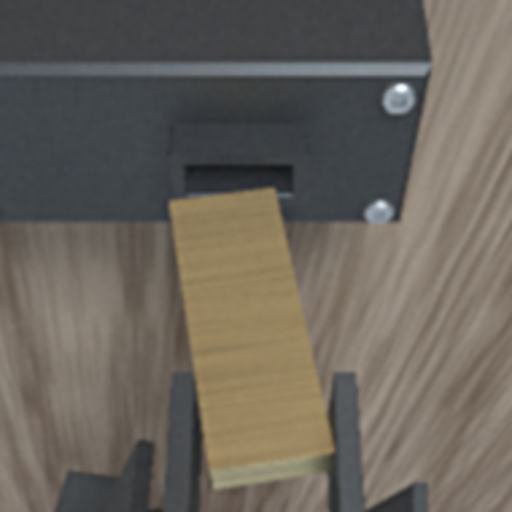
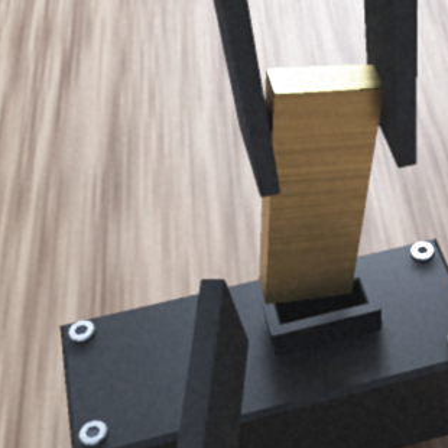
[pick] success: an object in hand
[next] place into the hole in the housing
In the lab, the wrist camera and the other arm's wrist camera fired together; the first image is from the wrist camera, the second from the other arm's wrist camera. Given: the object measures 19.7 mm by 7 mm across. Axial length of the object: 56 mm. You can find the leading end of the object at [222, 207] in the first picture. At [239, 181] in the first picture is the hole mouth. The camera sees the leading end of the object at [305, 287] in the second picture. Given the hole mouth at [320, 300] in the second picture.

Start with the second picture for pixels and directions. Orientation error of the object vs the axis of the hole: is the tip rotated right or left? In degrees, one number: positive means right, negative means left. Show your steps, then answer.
Tip at [305, 287]
50 mm back along its center line: [323, 105]
If it were straight, that would be at [276, 108]
The difference has a component of 46.3 px right
At about 5.59 px/mm, that's 46.3 / 5.59 = 8.3 mm
Its tail end leans asin(8.3 / 50) = 10° that way, so its tip points left
So: -10

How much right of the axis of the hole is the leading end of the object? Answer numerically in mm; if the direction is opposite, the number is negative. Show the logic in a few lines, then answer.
Tip at [305, 287], hole at [320, 300]
Gap along the axis ≈ 6.2 mm
Pushed straight in, it lands at [308, 305]
Its miss has a component of 12.8 px left
Scale that way ≈ 4.34 px/mm
Offset = 12.8 / 4.34 = 2.9 mm
So: -2.9
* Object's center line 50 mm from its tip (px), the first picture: [266, 439]
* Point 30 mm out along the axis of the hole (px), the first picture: [236, 307]
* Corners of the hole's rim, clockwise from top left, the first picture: [184, 166], [292, 166], [291, 195], [187, 195]
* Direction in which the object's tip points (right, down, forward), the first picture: [-0.16, -0.88, 0.45]
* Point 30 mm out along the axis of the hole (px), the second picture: [307, 208]
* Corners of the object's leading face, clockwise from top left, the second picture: [258, 281], [343, 271], [351, 293], [265, 305]
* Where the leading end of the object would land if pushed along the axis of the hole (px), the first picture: [223, 182]
